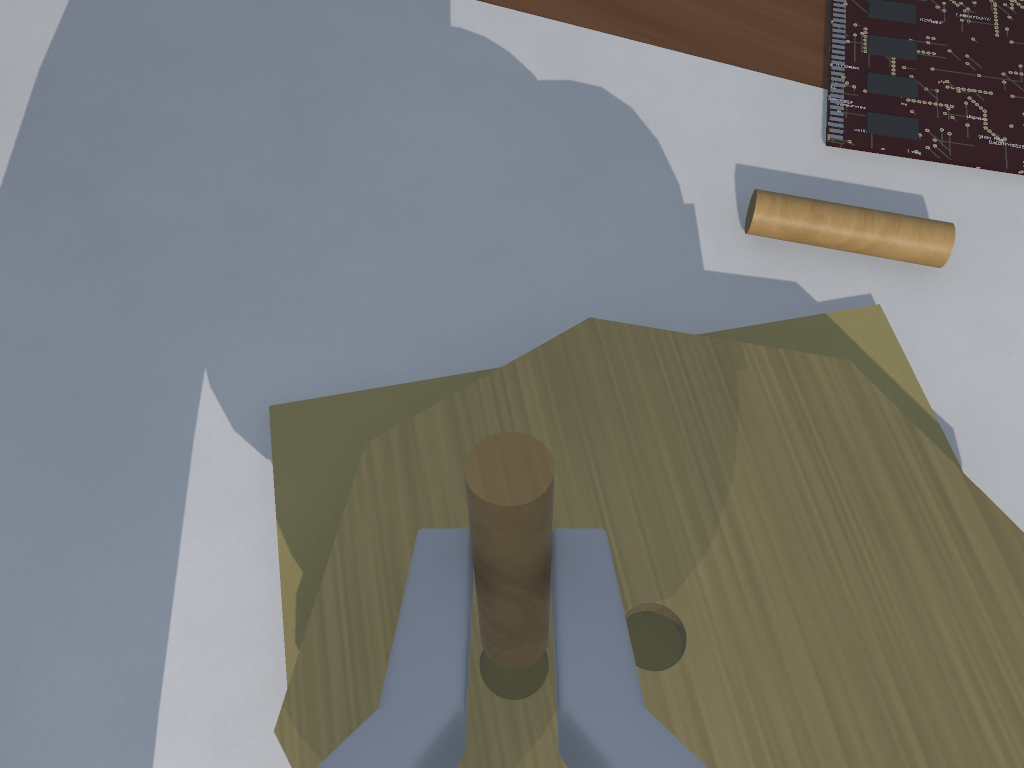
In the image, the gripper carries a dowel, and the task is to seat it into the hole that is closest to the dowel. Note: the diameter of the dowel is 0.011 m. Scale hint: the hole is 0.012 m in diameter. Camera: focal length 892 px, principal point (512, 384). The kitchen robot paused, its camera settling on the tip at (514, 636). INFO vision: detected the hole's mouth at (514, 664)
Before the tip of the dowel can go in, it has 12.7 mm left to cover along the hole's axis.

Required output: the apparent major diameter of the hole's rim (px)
71 px

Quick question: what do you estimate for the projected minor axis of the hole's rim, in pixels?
69 px

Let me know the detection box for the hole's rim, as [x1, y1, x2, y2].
[479, 629, 548, 700]

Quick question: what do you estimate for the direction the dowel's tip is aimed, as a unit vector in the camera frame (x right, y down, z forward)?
[0.02, 0.65, 0.76]

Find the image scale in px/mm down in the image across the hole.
5.9

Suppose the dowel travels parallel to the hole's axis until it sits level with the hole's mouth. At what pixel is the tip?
(514, 655)

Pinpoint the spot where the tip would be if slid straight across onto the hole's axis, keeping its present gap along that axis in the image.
(514, 645)

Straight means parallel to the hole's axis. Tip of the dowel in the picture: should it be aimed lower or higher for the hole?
higher

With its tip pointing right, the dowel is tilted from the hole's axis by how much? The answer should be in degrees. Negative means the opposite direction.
1

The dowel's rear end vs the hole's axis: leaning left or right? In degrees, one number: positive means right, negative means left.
-1

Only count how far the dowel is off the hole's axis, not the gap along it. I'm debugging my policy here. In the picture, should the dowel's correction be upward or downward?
Downward

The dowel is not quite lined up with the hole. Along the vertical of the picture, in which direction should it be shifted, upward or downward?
Downward
